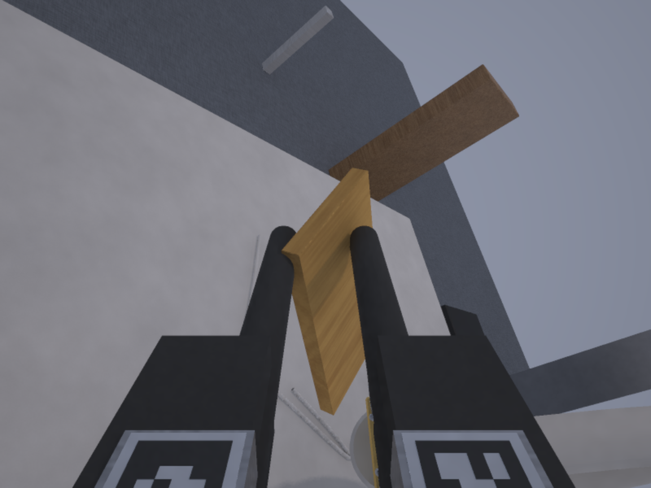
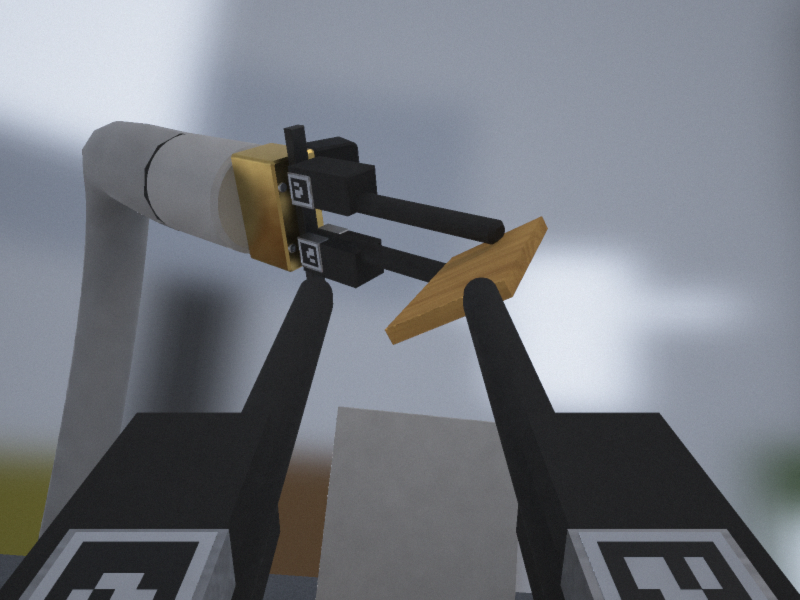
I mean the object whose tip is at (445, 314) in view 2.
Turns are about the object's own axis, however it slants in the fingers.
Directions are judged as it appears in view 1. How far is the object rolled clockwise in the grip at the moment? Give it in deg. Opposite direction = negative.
29
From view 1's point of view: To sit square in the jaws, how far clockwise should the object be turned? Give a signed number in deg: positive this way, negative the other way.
-29
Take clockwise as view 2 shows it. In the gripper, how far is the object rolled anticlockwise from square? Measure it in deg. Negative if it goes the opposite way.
29
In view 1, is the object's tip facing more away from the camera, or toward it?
Away
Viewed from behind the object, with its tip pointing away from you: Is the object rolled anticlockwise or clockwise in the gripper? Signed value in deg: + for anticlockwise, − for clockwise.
-29
